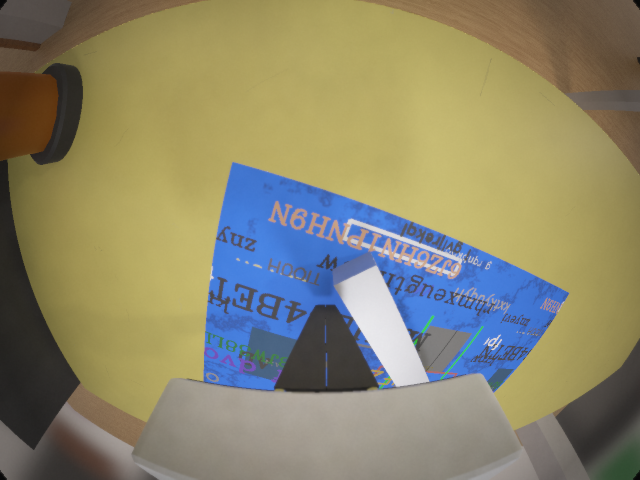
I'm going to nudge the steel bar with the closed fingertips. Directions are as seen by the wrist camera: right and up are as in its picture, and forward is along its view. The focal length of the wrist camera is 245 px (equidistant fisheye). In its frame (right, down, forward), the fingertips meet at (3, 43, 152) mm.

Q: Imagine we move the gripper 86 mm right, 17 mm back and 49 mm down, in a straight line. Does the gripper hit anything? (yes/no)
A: yes

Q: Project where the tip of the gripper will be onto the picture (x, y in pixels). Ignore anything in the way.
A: (450, 372)

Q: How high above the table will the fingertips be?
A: 38 mm

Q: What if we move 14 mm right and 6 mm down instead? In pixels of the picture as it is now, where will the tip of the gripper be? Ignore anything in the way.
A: (347, 314)

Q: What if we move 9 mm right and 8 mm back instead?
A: (340, 310)
